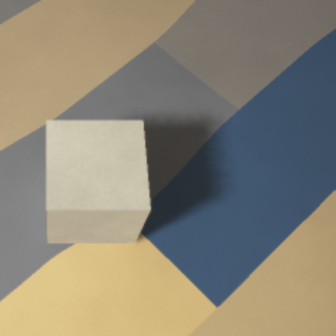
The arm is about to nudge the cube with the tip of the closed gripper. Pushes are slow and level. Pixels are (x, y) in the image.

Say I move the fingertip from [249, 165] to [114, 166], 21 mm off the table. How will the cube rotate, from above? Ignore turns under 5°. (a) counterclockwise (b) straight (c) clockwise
a
